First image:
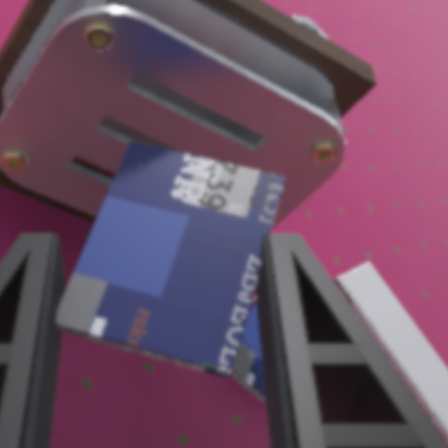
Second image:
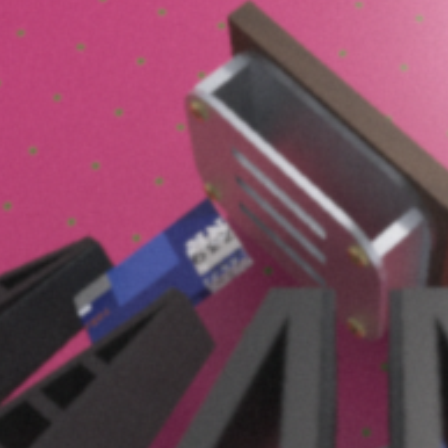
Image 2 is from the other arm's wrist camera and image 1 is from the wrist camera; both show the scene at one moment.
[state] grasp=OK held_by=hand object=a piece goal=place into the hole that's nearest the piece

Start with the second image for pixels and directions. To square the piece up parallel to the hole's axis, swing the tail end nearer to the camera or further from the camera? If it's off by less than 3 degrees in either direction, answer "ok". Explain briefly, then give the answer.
If it were straight, the piece would be seen about 74° from end-on
It's seen about 93° from end-on
Its tail end leans 93 - 74 = 19° further from the camera, so its leading end points nearer to the camera
Answer: nearer

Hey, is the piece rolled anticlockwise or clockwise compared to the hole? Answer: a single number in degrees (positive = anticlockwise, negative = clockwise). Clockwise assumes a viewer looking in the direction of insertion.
32

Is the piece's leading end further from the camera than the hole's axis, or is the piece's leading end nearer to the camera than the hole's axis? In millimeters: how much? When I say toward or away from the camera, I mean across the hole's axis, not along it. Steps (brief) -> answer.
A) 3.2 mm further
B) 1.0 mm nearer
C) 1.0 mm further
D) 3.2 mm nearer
The second image: leading end at (229, 228), hole at (277, 191)
The first image: leading end at (206, 162), hole at (199, 113)
Let g be the gap along the axis, d the offset away from the second image's camera, and s the offset downward in the second image
s ≈ -0.3 mm
In the second image it looks 11.1 mm out along the axis: 0.95 g + 0.32 d = 11.1
In the first image it looks 0.7 mm across the axis (right is positive): -0.87 d + 0.49 s = 0.7
Solving: g = 12.0 mm, d = -1.0 mm
Answer: B
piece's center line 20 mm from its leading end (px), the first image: (166, 273)
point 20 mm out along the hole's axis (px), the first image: (202, 204)
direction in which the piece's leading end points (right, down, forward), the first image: [0.30, -0.80, 0.53]
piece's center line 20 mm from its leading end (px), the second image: (141, 295)
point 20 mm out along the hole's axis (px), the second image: (196, 257)
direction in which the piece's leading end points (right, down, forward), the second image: [0.80, -0.61, 0.02]
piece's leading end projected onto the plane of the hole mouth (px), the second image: (277, 189)
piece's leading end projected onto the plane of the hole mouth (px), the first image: (204, 110)
